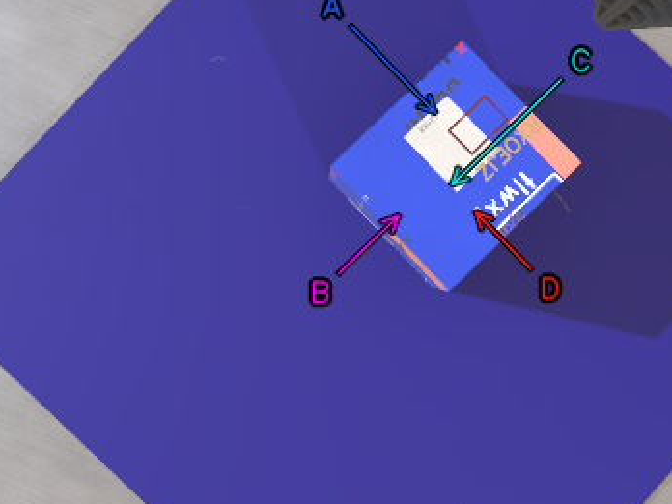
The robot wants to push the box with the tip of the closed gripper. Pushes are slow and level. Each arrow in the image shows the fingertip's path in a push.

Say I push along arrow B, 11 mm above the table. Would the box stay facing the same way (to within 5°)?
Yes
